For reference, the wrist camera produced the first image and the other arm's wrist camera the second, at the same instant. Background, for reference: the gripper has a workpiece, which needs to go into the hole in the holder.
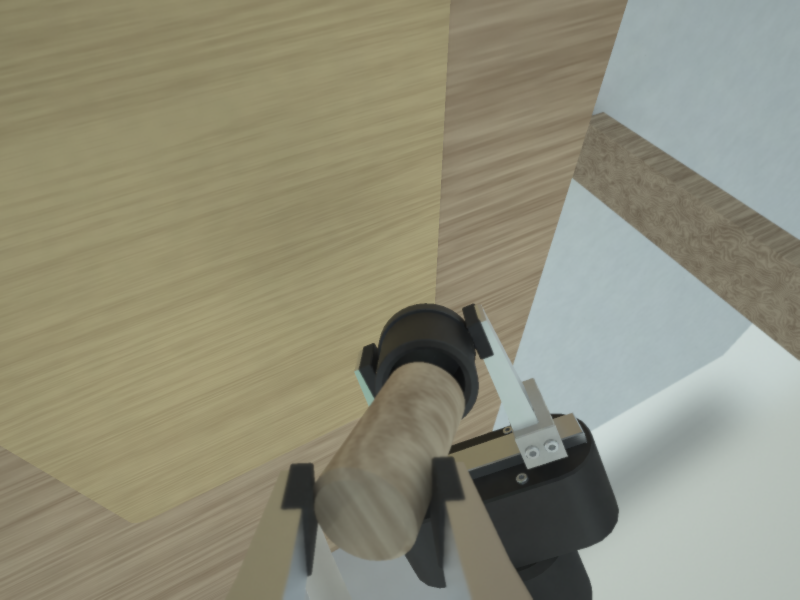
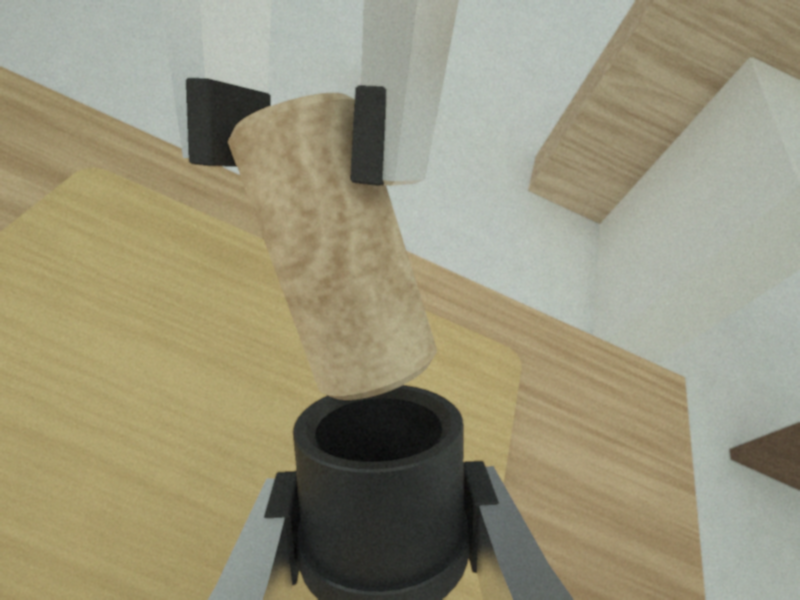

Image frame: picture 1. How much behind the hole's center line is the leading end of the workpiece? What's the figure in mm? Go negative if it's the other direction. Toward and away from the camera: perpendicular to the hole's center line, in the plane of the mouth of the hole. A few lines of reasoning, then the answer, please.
Picture 1: tip at (426, 395), hole at (426, 387)
Picture 2: tip at (380, 374), hole at (378, 419)
Let g be the gap along the axis, d the offset away from picture 1's camera, and s the offset to the right in picture 1
s ≈ -0.1 mm
In picture 1 it looks 2.9 mm out along the axis: 0.49 g + 0.87 d = 2.9
In picture 2 it looks 9.8 mm out along the axis: 0.87 g - 0.45 d - 0.19 s = 9.8
Solving: g = 10.0 mm, d = -2.3 mm
Answer: -2.3
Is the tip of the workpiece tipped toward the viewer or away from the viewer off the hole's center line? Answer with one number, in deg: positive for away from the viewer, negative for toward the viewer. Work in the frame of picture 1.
-2
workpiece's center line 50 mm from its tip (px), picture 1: (370, 499)
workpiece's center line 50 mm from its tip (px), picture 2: (305, 152)
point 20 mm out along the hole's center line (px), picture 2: (374, 335)
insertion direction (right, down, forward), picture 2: [0.03, 0.96, 0.26]
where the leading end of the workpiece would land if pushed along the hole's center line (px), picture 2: (381, 414)
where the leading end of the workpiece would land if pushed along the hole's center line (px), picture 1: (426, 381)
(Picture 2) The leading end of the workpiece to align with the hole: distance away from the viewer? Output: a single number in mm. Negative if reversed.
-2.2
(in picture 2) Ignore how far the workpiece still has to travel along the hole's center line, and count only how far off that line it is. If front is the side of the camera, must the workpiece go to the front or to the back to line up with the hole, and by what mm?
To the front, 2.2 mm.
